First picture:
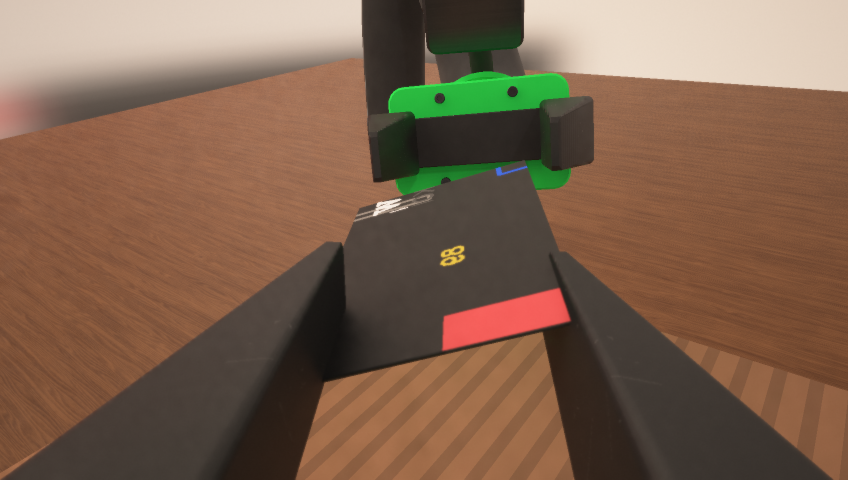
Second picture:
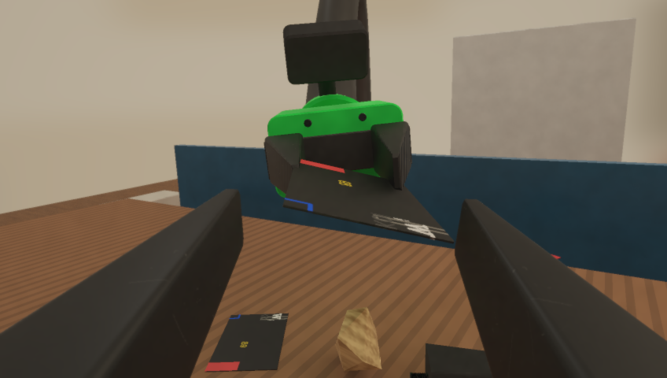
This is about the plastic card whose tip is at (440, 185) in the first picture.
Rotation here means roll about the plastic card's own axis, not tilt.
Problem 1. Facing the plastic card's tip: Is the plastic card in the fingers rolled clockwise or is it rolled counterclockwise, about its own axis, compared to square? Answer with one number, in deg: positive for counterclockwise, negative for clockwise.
-19.4

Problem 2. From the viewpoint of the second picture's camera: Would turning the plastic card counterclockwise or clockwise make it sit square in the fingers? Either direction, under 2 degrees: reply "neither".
counterclockwise

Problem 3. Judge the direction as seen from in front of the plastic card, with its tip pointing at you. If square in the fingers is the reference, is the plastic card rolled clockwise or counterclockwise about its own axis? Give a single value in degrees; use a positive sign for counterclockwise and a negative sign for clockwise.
-19.4

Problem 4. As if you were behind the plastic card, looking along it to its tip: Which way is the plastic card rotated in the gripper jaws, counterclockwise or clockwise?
counterclockwise
